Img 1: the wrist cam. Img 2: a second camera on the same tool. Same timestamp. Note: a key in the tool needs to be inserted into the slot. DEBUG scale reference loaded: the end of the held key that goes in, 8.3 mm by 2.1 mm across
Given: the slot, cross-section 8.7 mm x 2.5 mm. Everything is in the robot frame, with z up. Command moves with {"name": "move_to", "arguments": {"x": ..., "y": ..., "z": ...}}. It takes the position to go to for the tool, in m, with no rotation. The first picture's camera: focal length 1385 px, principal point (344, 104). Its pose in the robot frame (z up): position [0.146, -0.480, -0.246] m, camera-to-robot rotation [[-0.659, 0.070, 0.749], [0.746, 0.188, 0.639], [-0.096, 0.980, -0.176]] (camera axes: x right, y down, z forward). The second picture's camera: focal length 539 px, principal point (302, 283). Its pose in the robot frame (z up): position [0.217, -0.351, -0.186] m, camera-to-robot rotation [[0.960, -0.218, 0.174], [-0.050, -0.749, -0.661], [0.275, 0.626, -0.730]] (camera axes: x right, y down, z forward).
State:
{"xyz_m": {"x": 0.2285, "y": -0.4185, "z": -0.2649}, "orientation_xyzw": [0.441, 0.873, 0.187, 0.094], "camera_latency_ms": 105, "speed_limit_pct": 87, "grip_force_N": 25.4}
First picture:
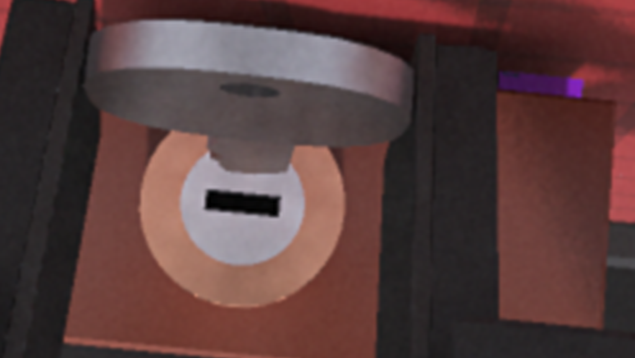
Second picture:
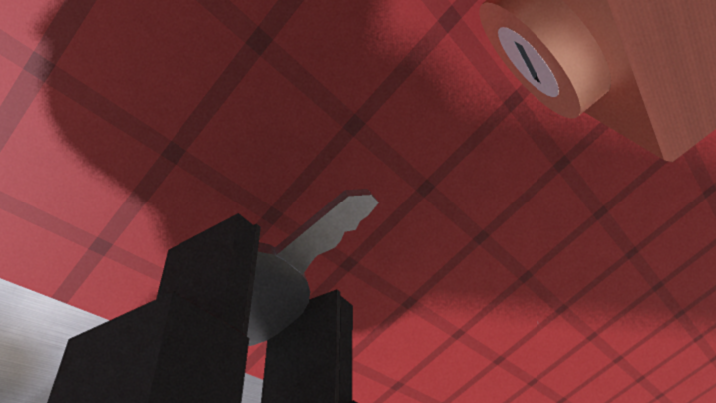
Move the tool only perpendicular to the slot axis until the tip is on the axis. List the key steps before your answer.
Now at {"x": 0.2285, "y": -0.4185, "z": -0.2649}
Move by {"x": 0.0002, "y": -0.0003, "z": 0.0006}
x: 0.2285 + 0.0002 = 0.2287
y: -0.4185 - 0.0003 = -0.4188
z: -0.2649 + 0.0006 = -0.2643
=> {"name": "move_to", "arguments": {"x": 0.2287, "y": -0.4188, "z": -0.2643}}
